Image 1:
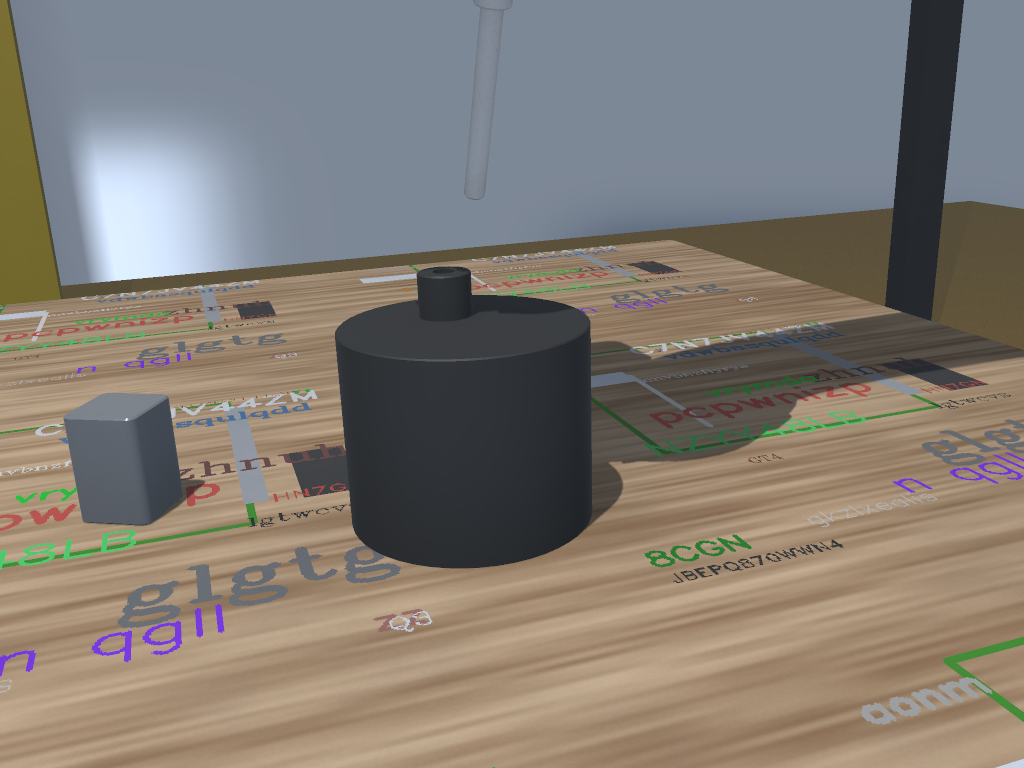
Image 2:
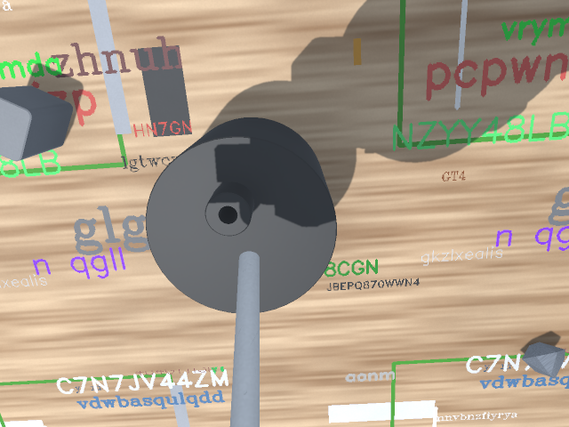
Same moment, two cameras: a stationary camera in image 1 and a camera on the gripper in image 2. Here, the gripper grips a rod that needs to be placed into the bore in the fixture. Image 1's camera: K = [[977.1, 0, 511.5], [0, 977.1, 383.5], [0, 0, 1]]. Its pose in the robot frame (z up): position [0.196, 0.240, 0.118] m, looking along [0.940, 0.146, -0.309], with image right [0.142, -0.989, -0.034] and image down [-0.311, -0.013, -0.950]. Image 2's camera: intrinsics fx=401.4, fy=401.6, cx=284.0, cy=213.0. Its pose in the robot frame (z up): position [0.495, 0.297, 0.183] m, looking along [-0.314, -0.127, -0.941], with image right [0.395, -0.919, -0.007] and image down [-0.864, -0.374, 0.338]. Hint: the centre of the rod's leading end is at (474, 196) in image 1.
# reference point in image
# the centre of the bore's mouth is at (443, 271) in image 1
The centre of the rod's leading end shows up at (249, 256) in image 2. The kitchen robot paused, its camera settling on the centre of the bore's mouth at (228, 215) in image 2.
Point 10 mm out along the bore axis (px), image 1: (441, 234)
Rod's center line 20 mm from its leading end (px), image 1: (481, 122)
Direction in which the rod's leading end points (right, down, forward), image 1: [-0.11, 0.80, 0.59]
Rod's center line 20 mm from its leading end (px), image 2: (247, 319)
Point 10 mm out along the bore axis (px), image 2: (223, 226)
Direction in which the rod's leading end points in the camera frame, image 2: [-0.05, -0.64, 0.77]
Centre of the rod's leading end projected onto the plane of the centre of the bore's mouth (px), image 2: (255, 229)
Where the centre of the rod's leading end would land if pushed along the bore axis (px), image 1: (477, 271)
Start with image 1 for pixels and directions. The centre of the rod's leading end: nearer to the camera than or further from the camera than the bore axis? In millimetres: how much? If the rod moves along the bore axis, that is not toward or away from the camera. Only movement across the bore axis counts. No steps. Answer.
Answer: 3 mm nearer
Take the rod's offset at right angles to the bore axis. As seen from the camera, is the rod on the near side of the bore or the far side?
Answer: near
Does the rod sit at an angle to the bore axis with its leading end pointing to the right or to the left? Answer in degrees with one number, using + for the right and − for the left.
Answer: -7.0
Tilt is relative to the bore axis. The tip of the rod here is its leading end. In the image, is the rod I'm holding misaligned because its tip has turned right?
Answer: No
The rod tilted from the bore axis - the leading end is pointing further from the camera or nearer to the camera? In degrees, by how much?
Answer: 18.7° further
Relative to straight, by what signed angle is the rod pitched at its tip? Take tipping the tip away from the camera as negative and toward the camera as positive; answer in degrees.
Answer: -18.7°
